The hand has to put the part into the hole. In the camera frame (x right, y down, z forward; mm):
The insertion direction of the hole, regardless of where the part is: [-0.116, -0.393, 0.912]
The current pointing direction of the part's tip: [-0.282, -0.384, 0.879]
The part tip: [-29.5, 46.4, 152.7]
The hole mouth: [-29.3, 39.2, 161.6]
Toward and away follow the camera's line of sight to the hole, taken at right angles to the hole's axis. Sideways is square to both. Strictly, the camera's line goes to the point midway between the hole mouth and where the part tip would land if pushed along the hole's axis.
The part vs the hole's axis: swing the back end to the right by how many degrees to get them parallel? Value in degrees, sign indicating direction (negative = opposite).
-10
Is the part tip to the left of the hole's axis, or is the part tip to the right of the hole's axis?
left
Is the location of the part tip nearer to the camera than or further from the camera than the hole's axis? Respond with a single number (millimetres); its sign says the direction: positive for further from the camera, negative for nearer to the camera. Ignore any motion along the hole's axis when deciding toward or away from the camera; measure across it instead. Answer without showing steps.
3
